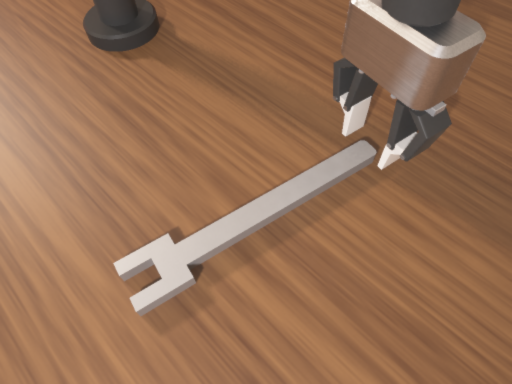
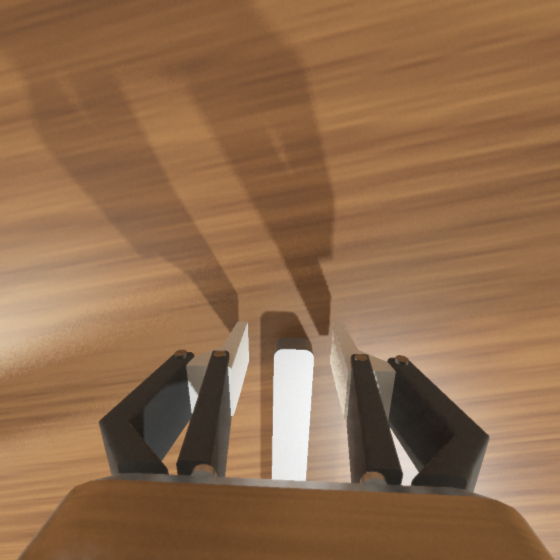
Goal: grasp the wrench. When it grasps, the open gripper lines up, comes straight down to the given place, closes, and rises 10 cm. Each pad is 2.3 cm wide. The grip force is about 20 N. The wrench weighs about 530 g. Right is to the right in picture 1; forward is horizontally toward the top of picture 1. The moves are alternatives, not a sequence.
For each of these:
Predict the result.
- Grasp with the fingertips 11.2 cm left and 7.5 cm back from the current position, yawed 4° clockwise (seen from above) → It's held firmly, and lifts cleanly.
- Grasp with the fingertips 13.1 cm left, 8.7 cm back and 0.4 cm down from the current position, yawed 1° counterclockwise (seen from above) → It's held firmly, and lifts cleanly.
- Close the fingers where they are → It swings in the fingers, since they grip too far from its center of mass.
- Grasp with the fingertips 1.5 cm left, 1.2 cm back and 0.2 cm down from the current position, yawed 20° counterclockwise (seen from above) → It swings in the fingers, since they grip too far from its center of mass.
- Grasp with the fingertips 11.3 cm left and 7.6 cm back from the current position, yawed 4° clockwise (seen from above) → It's held firmly, and lifts cleanly.
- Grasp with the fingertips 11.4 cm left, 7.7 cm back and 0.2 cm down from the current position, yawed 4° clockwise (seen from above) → It's held firmly, and lifts cleanly.
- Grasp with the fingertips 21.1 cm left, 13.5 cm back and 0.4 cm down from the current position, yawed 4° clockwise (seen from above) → A finger hits the wrench on the way in.
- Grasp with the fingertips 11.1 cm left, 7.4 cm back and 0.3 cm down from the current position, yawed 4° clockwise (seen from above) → It's held firmly, and lifts cleanly.
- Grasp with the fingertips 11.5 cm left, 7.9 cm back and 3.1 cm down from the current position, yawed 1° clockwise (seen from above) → A finger hits the table on the way in.
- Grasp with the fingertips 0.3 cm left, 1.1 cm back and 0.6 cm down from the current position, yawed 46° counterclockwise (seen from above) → A finger hits the wrench on the way in.
